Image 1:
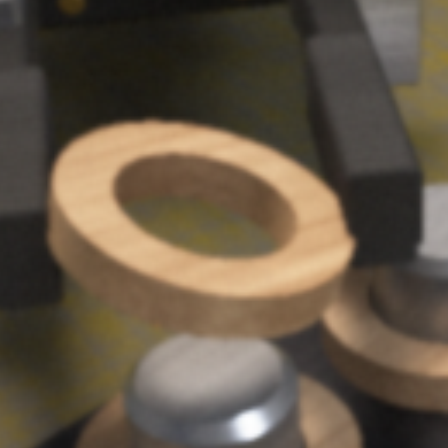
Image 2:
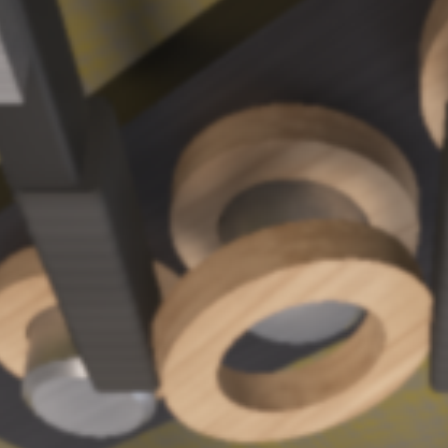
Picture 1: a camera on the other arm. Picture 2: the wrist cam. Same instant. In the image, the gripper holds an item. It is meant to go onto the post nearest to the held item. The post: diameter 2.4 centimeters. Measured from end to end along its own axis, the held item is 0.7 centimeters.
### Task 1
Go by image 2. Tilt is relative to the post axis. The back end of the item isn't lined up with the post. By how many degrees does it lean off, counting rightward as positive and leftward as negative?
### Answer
+17.4°
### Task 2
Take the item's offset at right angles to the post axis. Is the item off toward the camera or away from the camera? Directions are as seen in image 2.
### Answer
toward the camera
